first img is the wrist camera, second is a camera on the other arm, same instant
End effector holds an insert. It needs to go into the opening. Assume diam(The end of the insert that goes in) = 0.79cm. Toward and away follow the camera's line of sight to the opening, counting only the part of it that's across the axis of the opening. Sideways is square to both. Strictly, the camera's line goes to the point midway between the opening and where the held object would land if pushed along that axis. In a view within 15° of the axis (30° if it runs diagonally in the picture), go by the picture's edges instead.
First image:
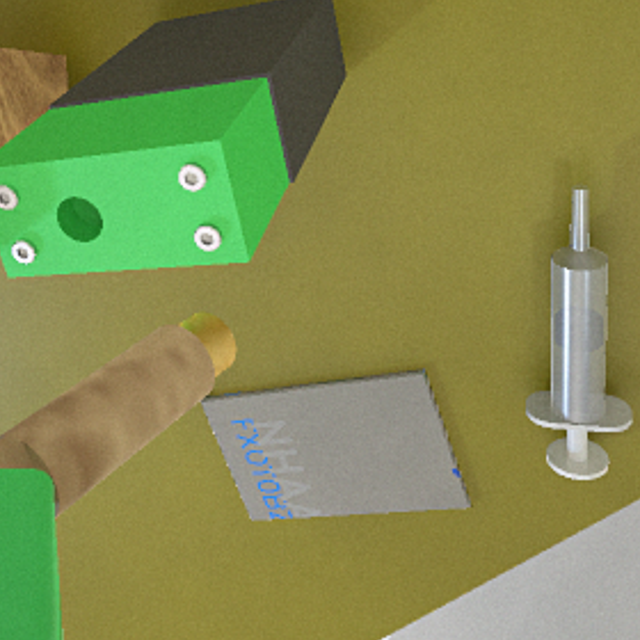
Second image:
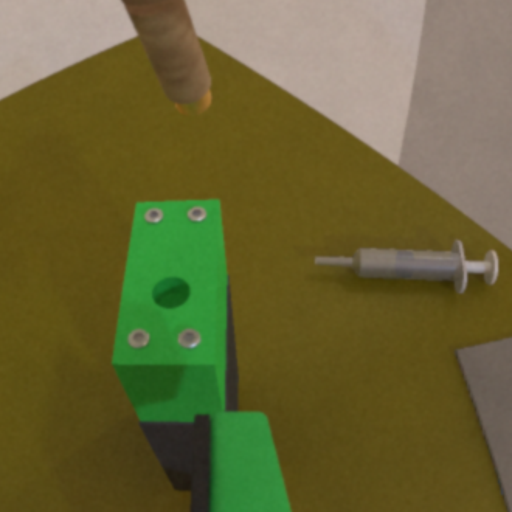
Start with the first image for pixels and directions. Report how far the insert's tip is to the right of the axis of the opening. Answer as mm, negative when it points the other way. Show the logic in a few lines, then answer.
Tip at (212, 339), opening at (79, 219)
Gap along the axis ≈ 27.6 mm
Pushed straight in, it lands at (262, 239)
Its miss has a component of 160.3 px right
Scale that way ≈ 6.28 px/mm
Offset = 160.3 / 6.28 = 25.5 mm
Final answer: 25.5

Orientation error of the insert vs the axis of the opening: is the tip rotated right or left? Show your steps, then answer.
Tip at (212, 339)
30 mm back along its center line: (42, 465)
If it were straight, that would be at (128, 506)
The difference has a component of 89.9 px left
At about 9.83 px/mm, that's 89.9 / 9.83 = 9.1 mm
Its rear end leans asin(9.1 / 30) = 18° that way, so its tip points right
Final answer: Right

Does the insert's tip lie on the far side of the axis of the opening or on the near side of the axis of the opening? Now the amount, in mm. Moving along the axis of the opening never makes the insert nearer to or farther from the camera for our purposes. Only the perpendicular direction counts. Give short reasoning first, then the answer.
The first image: tip at (212, 339), opening at (79, 219)
The second image: tip at (193, 101), opening at (171, 292)
Let g be the gap along the axis, d the offset away from the first image's camera, and s the offset to the right in the first image
s ≈ 25.5 mm
In the first image it looks 0.0 mm out along the axis: 0.6 g + 0.79 d - 0.11 s = 0.0
In the second image it looks 38.4 mm out along the axis: 0.59 g - 0.71 d + 0.4 s = 38.4
Solving: g = 27.2 mm, d = -17.1 mm
Final answer: Near side, 17.1 mm
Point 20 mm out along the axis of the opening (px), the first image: (24, 280)
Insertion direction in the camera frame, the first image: [0.33, -0.40, 0.85]
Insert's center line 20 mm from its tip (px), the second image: (170, 41)
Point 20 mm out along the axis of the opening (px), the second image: (156, 231)
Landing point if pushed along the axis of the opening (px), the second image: (205, 191)

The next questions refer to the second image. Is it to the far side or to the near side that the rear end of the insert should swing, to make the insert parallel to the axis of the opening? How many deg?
Far side, 18 degrees

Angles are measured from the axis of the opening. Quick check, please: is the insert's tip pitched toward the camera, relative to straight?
No
